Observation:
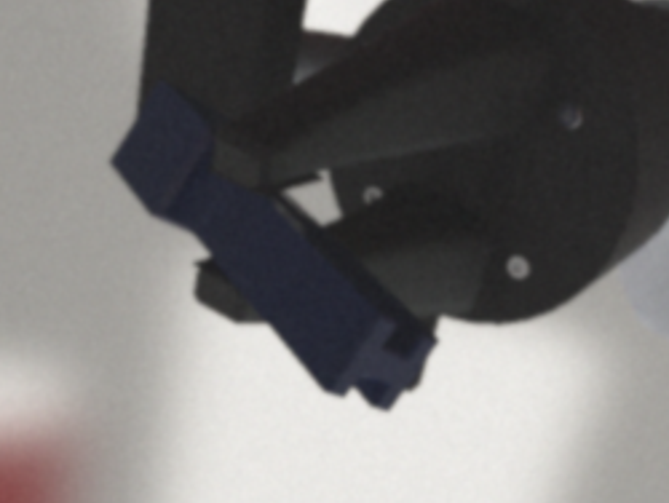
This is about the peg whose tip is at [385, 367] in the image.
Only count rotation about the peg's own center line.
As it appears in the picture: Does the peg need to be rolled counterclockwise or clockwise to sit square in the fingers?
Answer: Counterclockwise

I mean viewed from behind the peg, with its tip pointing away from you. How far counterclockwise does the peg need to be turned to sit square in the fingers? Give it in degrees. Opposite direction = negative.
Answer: -25

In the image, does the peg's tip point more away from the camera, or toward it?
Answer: Toward
